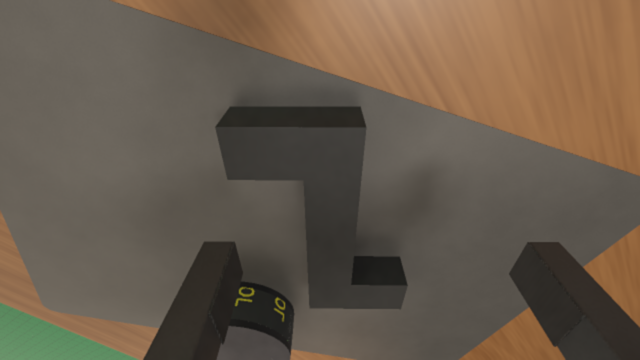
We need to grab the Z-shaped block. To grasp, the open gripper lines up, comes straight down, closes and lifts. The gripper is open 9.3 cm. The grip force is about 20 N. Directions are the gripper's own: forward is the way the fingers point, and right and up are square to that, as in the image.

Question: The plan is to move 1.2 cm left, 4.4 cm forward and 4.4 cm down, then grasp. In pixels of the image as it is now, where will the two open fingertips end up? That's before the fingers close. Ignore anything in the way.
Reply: (250, 247) and (419, 247)

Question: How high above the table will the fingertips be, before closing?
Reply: 2.9 cm

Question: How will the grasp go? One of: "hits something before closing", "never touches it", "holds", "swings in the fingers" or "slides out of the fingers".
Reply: never touches it
